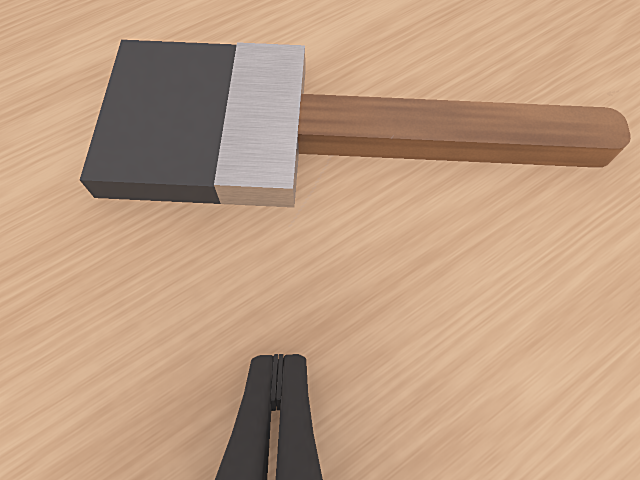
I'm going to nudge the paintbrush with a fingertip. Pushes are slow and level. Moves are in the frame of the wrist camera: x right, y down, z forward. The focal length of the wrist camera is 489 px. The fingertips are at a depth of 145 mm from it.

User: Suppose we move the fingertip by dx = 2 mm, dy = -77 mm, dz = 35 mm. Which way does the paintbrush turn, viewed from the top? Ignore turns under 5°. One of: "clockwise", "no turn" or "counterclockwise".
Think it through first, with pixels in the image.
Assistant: The push goes from (279, 359) to (291, 127).
In the image, it goes mostly up.
The center of mass is at (293, 123).
The push's line passes through the center of mass.
Pushing up, through the center of mass, slides it with almost no turn.
Answer: no turn
